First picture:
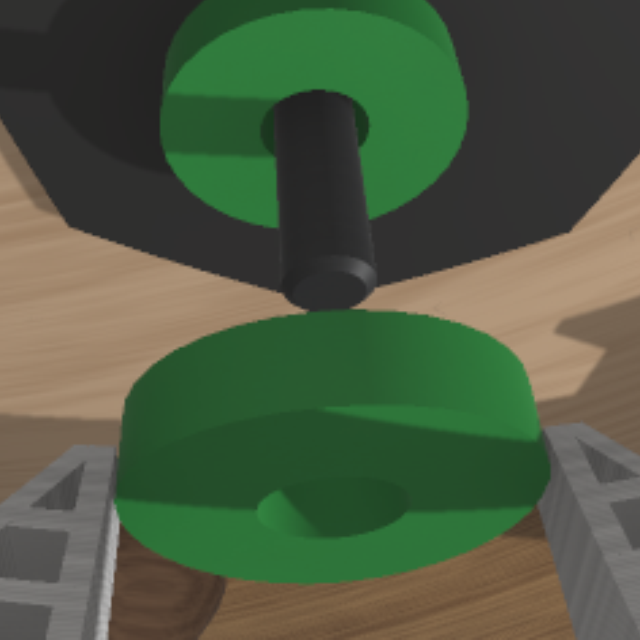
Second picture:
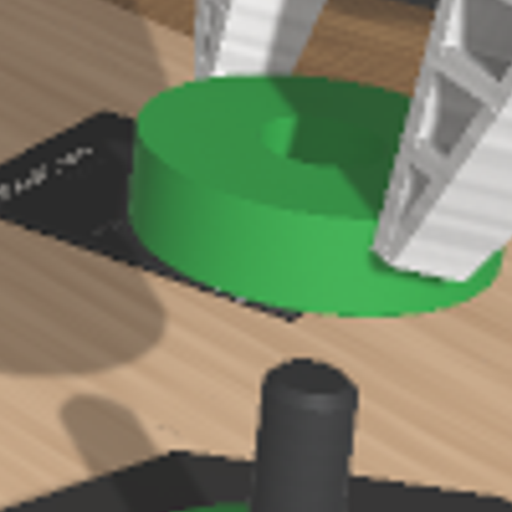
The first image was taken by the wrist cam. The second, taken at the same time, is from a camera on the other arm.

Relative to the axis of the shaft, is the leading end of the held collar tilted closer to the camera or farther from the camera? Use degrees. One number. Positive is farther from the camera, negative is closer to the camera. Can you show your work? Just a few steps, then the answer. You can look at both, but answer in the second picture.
Leading end at (313, 232)
10 mm back along its center line: (321, 156)
If it were straight, that would be at (321, 156)
The difference has a component of 0.0 px farther from the camera
At about 3.05 px/mm, that's 0.0 / 3.05 = 0.0 mm
Its tail end leans asin(0.0 / 10) = 0° that way
Answer: 0
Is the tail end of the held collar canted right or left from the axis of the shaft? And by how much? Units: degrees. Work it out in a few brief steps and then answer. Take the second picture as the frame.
Leading end at (313, 232)
10 mm back along its center line: (321, 156)
If it were straight, that would be at (321, 156)
The difference has a component of 0.1 px left
At about 8.3 px/mm, that's 0.1 / 8.3 = 0.0 mm
Its tail end leans asin(0.0 / 10) = 0° that way
Answer: 0°
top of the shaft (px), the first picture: (330, 293)
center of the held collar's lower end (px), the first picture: (327, 421)
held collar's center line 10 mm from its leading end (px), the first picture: (333, 494)
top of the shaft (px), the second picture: (311, 376)
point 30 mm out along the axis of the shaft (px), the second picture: (337, 151)
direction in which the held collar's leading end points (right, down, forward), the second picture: [-0.07, 0.97, 0.21]
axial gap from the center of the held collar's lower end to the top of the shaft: 18.8 mm
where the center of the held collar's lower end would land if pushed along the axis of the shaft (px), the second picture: (297, 372)
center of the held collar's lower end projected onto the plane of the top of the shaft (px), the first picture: (318, 299)
